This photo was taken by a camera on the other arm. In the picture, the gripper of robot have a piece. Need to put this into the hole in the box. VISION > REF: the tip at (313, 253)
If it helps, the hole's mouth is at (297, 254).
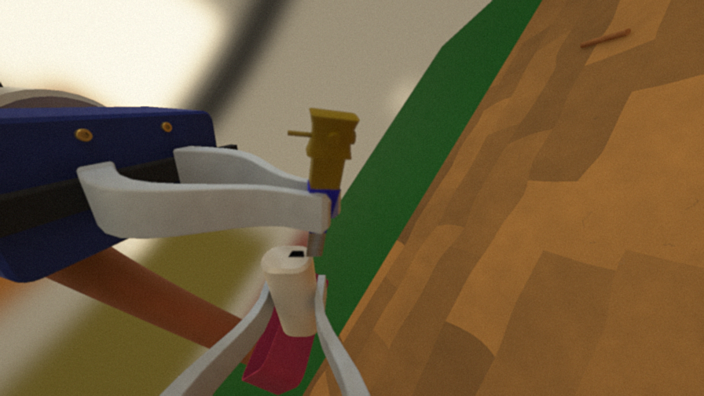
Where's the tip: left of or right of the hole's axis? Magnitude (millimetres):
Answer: 7.8 mm right
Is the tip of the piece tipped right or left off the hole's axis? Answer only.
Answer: left
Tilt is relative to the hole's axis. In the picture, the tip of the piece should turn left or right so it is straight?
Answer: right
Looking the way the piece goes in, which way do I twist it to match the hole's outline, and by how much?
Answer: Clockwise, 14°
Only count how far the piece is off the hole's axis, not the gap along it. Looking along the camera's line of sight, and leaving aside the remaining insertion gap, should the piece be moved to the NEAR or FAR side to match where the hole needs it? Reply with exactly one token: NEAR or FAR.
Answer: FAR
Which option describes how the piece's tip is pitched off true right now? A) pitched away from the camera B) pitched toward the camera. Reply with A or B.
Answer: A
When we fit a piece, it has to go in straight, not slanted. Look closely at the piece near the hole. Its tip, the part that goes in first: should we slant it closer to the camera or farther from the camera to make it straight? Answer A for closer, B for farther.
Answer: A
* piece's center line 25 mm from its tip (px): (319, 213)
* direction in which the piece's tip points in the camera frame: [-0.19, 0.80, 0.58]
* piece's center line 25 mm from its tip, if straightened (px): (307, 212)
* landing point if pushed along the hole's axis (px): (314, 259)
